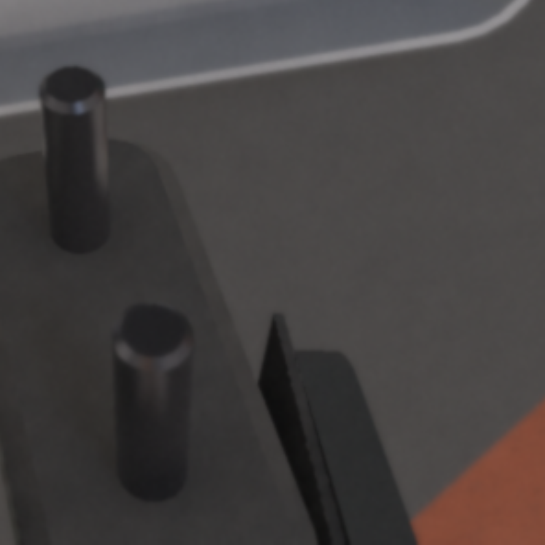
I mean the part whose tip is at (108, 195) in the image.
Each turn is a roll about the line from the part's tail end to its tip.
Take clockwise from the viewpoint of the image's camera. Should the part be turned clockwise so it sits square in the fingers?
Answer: Yes
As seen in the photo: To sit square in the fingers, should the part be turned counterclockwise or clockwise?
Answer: Clockwise
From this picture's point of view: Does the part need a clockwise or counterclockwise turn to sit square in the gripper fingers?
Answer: Clockwise
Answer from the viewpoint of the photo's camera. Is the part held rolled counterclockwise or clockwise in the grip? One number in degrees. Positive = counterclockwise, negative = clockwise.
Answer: 9.9
